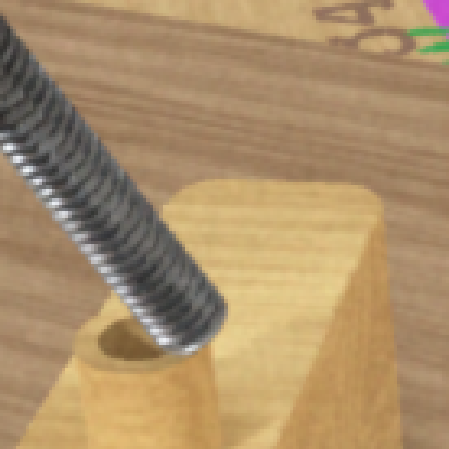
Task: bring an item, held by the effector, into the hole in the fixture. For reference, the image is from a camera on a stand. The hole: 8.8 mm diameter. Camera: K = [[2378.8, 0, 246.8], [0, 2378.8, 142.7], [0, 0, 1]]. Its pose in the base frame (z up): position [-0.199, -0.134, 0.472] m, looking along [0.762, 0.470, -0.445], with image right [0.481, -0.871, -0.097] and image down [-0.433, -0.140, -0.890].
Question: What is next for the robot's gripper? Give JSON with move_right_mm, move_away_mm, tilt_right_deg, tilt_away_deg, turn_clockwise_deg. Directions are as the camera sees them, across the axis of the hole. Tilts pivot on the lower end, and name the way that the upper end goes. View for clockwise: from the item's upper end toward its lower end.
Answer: {"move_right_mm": -5.2, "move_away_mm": 4.4, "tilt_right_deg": 25, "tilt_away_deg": 12, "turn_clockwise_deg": 0}

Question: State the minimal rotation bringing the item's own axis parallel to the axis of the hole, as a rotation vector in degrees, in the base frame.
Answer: [14, 23, 0]

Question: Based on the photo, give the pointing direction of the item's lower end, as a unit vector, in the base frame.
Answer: [0.39, -0.24, -0.89]

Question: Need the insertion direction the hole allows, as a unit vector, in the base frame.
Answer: [0.00, 0.00, -1.00]

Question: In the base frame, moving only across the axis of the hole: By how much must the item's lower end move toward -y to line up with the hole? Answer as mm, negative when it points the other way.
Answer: -6.8

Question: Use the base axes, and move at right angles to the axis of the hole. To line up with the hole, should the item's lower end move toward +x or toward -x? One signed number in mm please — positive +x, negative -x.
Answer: 0.7

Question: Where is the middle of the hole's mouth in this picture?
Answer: (141, 337)

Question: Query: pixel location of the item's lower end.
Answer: (194, 325)

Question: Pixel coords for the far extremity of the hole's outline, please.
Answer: (139, 314)

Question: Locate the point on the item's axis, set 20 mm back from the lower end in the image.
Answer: (86, 190)

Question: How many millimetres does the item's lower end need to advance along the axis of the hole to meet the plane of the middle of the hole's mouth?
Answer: 3.1 mm

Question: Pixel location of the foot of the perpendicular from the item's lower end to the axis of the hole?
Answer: (138, 309)

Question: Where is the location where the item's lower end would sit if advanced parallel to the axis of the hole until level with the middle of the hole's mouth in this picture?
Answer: (198, 353)
